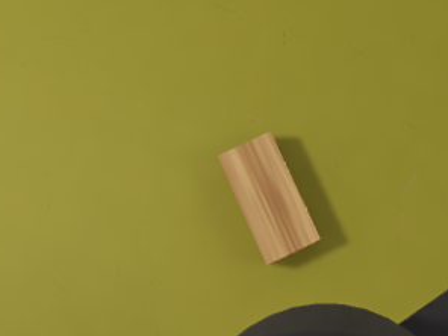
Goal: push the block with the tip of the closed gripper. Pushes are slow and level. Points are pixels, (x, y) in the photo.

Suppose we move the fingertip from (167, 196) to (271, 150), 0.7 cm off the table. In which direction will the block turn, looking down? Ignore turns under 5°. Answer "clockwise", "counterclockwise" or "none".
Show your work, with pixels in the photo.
In the photo, it goes mostly right.
The center of mass is at (270, 198).
The push's line passes above the center of mass.
Pushing right, above the center of mass, turns it clockwise.
Answer: clockwise
